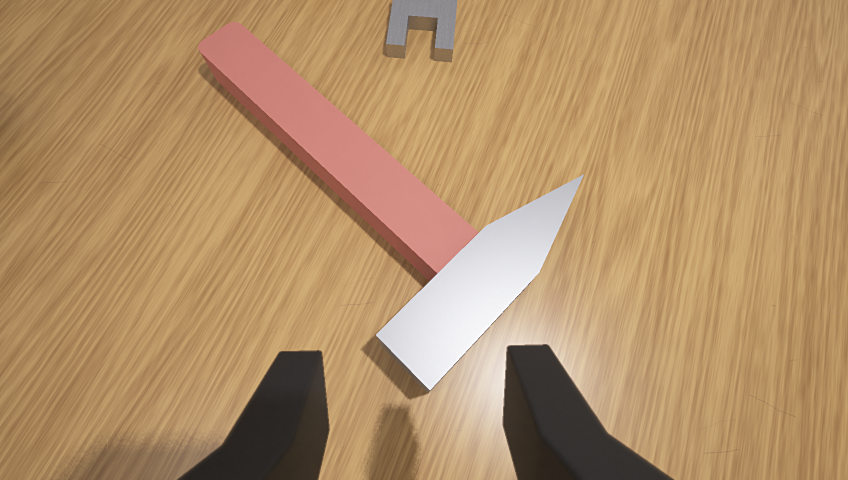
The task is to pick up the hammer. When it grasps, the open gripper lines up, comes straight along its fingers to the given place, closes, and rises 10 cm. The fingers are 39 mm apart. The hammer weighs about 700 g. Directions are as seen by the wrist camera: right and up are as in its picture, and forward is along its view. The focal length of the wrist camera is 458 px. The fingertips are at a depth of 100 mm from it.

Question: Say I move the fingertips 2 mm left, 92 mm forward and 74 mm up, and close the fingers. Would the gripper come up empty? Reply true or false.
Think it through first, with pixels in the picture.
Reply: Open fingertips: (367, 142) and (460, 141)
Their height above the table: 48 mm
Way in: clear.
Between the pads: nothing. They close 24 mm short of it.
Answer: true

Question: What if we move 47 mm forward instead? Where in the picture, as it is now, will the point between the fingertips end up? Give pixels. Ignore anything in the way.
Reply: (418, 342)

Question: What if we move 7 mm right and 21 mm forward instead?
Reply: (442, 363)

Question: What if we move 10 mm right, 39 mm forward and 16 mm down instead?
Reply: (449, 401)
